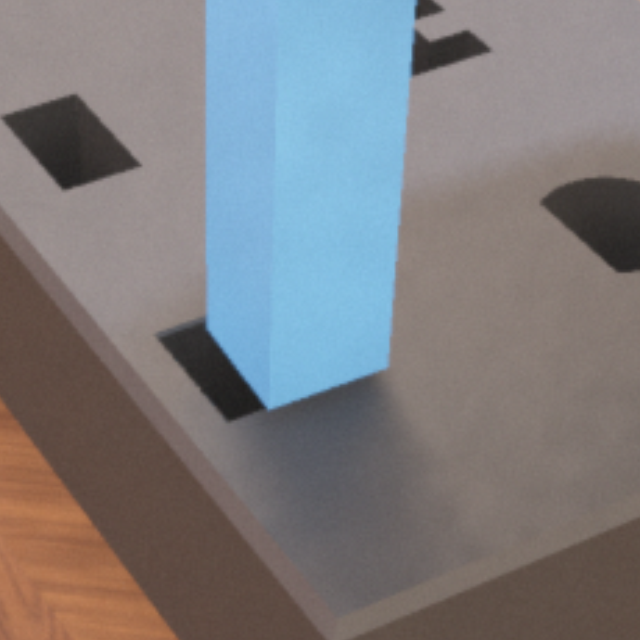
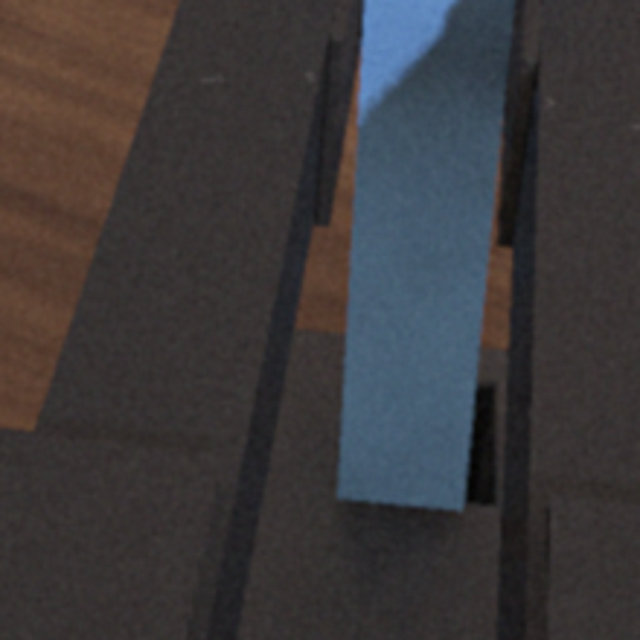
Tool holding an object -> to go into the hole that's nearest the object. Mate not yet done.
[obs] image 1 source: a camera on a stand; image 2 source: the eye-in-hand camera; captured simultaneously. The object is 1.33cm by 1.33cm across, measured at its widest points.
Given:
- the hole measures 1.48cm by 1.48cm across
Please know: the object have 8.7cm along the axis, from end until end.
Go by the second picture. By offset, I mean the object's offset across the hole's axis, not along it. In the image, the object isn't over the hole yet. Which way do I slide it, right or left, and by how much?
Right, 2.3 mm
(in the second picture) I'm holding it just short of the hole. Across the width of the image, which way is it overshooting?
To the left.
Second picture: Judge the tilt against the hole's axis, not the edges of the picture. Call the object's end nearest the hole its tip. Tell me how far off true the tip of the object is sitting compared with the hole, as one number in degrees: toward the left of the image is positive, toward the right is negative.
-3°
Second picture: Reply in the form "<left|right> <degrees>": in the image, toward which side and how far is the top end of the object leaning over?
left 3
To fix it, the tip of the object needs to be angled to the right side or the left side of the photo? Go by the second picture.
It needs to be angled to the left side.
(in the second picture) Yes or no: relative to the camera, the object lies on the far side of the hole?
No
